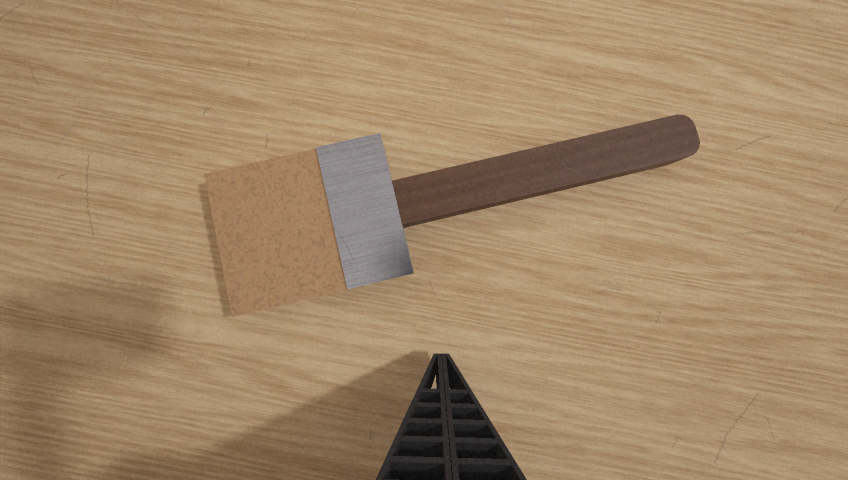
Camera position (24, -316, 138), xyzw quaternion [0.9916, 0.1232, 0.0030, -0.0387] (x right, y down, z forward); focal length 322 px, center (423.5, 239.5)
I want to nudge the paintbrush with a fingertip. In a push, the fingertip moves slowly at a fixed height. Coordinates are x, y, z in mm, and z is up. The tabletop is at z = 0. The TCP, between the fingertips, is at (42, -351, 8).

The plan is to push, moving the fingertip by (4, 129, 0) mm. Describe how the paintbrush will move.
It slides, and turns counterclockwise by about 30° (seen from above).

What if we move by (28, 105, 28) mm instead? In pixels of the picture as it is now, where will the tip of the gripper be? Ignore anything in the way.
(605, 92)
